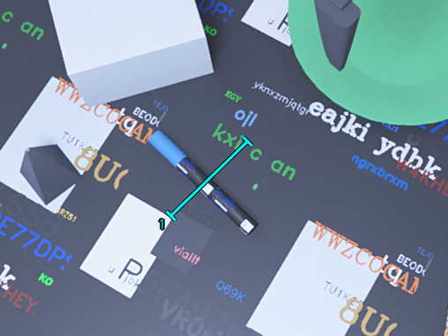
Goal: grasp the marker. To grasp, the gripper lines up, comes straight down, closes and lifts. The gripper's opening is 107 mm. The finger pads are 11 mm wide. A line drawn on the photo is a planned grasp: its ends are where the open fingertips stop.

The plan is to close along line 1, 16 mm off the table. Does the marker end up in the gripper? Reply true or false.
false
